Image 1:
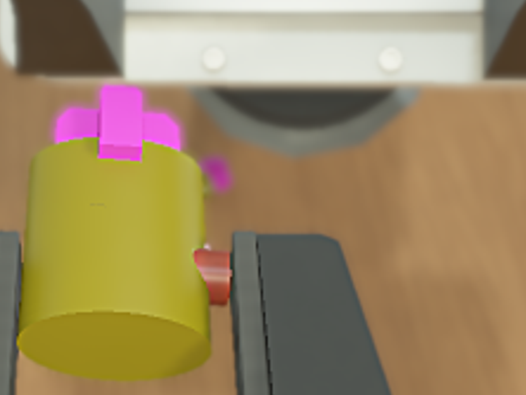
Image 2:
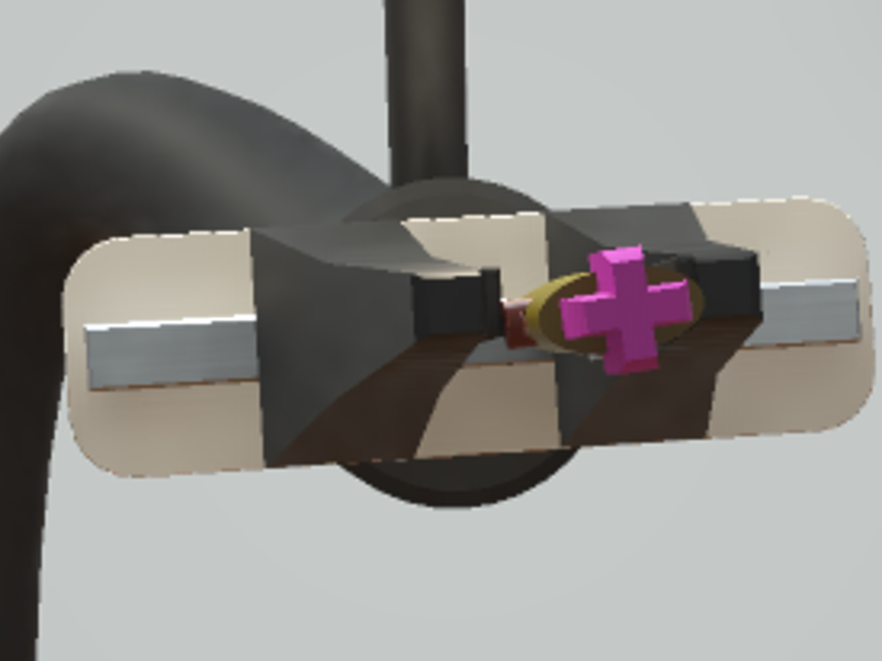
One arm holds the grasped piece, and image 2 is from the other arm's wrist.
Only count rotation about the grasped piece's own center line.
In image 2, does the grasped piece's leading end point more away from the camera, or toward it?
toward
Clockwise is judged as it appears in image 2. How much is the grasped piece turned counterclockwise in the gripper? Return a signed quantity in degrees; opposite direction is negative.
5
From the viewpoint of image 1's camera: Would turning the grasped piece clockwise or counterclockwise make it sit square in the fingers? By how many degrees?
counterclockwise, 5°
